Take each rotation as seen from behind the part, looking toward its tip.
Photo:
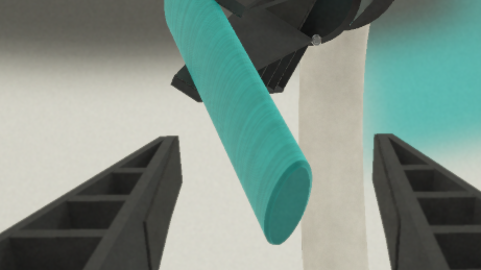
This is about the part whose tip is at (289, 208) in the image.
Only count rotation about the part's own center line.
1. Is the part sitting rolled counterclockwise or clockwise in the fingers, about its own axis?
Clockwise
